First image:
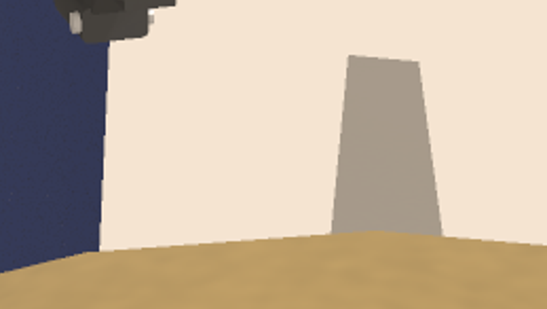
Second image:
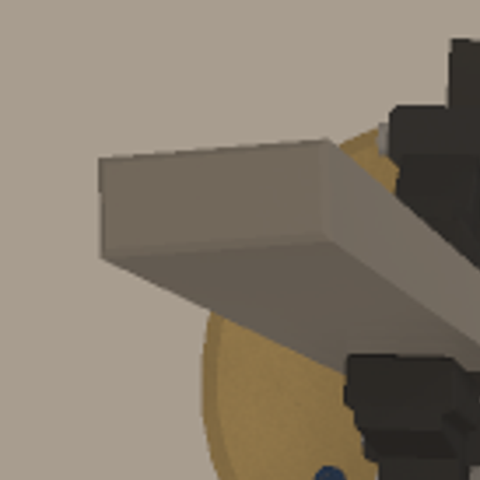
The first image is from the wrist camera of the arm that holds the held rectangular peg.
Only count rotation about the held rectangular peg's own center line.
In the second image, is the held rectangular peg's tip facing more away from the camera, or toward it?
toward
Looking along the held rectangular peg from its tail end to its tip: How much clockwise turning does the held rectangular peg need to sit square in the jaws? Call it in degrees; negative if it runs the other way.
-5.3
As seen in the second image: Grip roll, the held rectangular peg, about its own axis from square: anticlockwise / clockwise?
anticlockwise
